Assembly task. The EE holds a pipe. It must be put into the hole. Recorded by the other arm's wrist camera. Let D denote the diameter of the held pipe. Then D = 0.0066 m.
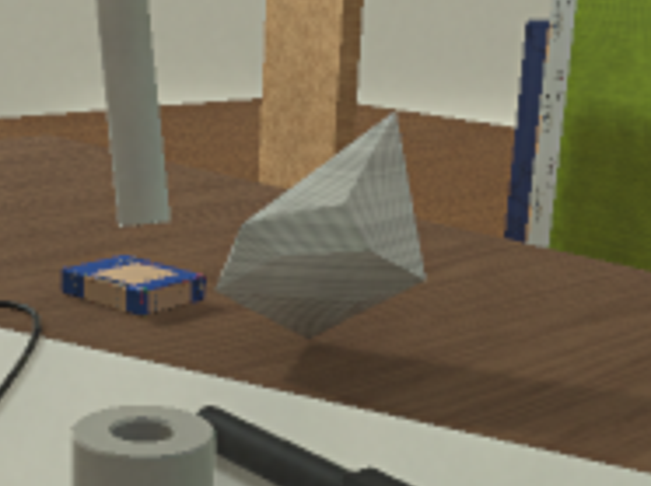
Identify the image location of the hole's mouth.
[143, 429]
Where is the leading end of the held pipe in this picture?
[144, 224]
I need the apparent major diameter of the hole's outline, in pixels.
62 px
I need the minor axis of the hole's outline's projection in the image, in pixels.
23 px
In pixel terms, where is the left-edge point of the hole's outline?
[112, 428]
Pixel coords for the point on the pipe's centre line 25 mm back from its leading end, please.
[124, 24]
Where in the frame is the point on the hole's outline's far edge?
[143, 418]
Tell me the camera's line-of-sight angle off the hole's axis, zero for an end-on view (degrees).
68 degrees
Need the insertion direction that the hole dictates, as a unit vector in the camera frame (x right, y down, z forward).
[-0.02, 0.95, 0.30]
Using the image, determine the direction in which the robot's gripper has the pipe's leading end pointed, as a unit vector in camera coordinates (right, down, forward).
[0.10, 0.99, 0.08]
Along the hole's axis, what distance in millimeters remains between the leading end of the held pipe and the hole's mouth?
28.0 mm
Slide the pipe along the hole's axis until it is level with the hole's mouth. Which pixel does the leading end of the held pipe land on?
[141, 430]
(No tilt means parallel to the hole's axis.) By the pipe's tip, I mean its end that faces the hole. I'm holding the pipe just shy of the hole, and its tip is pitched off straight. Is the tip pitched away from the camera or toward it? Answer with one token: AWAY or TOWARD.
TOWARD
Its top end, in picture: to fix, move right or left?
right
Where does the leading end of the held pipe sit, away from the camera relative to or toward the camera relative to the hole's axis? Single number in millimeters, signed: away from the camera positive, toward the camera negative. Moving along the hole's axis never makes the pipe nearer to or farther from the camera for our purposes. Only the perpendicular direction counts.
-0.3
